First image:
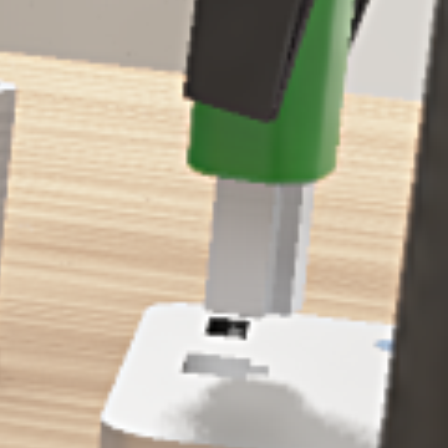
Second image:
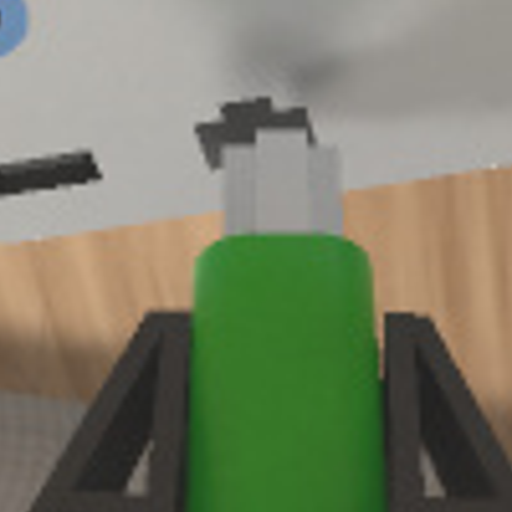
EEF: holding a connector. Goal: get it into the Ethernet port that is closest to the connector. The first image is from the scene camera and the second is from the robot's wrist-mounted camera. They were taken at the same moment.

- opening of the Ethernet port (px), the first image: (216, 365)
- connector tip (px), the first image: (247, 307)
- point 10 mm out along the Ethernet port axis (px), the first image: (226, 276)
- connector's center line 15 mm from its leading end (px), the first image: (260, 171)
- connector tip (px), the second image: (281, 166)
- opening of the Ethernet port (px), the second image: (256, 139)
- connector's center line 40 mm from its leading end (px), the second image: (286, 504)
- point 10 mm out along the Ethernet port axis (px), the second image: (255, 207)
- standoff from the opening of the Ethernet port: 7 mm
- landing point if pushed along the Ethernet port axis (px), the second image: (281, 115)
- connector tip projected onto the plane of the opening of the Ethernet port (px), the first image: (239, 374)
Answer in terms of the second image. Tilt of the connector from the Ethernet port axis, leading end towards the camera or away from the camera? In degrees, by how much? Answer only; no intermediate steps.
towards, 1°
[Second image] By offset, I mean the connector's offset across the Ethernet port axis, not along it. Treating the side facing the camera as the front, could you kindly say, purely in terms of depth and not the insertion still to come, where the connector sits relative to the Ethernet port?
In front of it
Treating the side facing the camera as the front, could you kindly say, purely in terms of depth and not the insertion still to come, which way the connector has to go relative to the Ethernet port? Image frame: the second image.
Toward the back
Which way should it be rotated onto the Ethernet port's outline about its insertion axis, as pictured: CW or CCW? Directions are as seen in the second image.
CCW
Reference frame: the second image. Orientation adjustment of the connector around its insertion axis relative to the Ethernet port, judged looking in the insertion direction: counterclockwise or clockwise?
counterclockwise
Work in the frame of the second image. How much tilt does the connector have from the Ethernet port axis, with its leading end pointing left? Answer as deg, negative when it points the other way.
1
